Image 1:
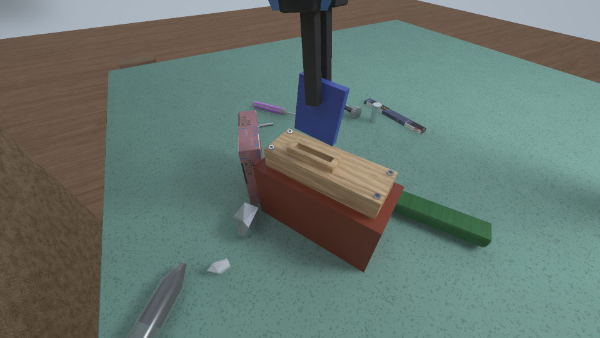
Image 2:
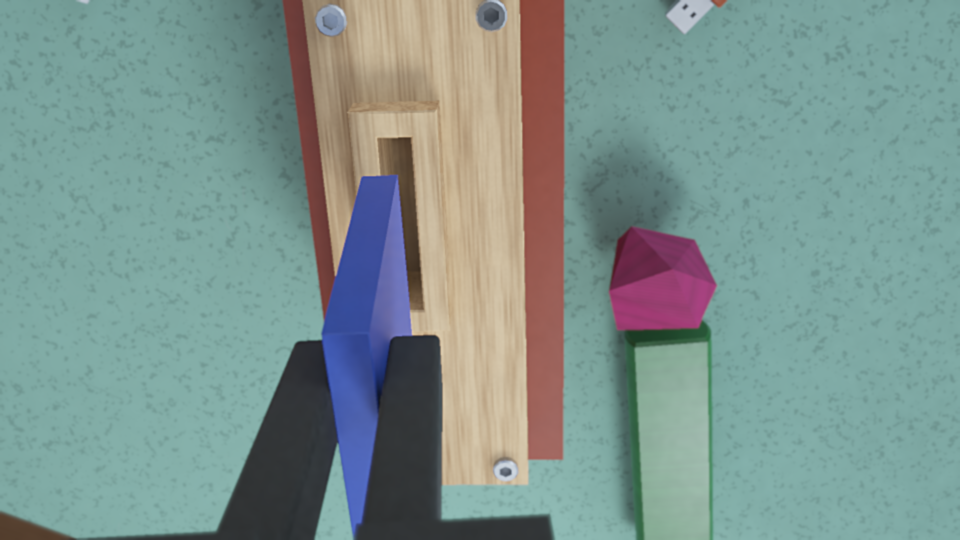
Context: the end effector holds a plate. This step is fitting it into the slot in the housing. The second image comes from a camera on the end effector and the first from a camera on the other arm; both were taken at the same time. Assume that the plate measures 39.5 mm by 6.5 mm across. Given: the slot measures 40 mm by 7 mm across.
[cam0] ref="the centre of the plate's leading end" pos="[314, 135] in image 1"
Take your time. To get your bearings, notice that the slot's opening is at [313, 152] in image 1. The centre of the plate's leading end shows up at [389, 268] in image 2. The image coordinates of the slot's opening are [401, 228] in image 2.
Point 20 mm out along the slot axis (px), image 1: [314, 135]
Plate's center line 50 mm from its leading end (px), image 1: [323, 81]
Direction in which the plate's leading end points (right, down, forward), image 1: [-0.09, 0.69, 0.72]
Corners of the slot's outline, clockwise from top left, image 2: [376, 138], [411, 137], [423, 310], [392, 311]
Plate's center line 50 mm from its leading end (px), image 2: [361, 441]
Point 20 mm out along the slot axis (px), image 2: [388, 269]
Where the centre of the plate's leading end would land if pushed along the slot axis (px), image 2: [401, 228]
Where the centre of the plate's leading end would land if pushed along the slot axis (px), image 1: [313, 152]
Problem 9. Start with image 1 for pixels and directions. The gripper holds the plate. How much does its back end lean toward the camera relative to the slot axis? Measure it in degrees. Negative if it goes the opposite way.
0
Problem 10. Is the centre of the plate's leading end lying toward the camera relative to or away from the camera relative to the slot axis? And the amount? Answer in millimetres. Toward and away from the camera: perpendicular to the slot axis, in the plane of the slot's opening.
0.0 mm
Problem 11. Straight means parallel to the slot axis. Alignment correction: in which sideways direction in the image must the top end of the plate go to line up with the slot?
Left
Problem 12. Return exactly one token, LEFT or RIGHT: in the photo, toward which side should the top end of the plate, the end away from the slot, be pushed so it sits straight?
LEFT
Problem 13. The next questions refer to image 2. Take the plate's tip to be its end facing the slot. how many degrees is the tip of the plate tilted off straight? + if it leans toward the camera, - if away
+4°
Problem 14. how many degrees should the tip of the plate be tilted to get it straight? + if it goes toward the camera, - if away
-4°
